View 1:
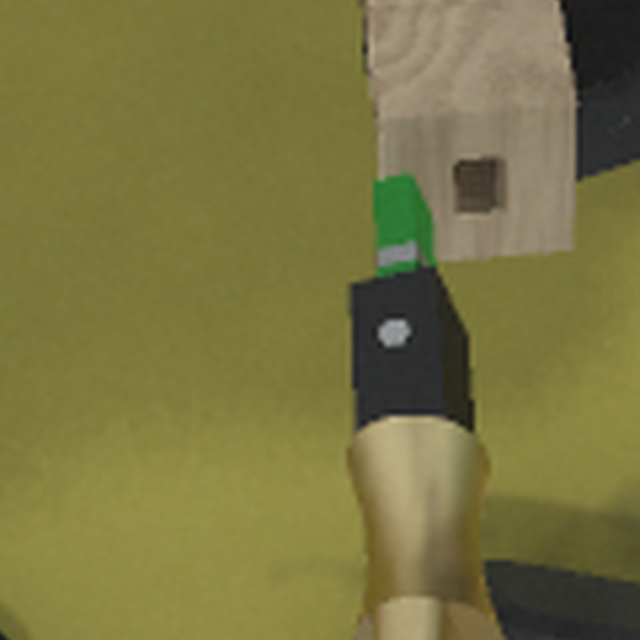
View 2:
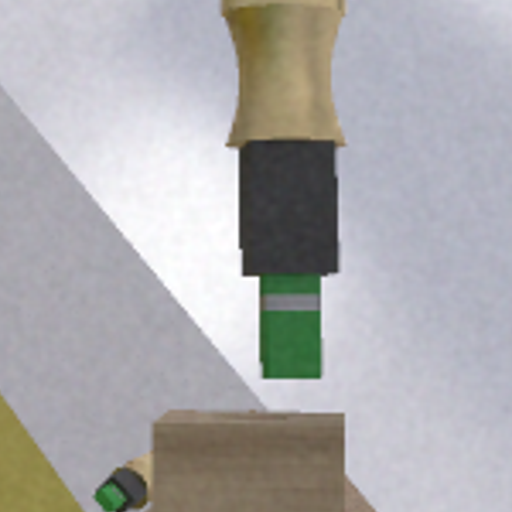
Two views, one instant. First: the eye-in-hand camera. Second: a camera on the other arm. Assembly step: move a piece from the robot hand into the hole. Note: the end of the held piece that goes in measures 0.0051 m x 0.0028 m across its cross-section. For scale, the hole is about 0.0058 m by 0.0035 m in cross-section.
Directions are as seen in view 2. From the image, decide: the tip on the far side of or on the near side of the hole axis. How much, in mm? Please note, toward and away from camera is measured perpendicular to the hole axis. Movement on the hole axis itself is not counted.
Far side, 5.4 mm
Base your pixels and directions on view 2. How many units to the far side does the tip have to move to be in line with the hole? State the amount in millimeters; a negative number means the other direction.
-5.4
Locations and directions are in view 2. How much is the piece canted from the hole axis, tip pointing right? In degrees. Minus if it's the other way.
+1
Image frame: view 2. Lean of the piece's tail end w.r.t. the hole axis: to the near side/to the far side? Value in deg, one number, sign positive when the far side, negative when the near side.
+2
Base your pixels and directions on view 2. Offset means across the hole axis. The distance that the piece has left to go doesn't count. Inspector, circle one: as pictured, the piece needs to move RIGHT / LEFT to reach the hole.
Left
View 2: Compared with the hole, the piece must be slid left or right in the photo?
Left
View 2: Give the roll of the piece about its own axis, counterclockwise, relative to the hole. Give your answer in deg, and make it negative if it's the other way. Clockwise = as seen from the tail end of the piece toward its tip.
+15
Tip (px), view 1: (403,197)
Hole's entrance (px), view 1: (479,187)
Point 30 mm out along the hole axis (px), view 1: (531,565)
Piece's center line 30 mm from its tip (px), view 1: (426,598)
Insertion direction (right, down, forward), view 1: [-0.09, -0.69, 0.72]
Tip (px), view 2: (291,378)
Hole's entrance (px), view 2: (252,417)
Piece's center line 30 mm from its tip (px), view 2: (284,47)
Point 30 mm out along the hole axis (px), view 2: (254,69)
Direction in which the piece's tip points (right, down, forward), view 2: [0.01, 0.99, -0.14]
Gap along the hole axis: 3.0 mm
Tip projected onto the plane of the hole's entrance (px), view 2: (291,413)
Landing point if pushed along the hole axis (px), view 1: (399,163)
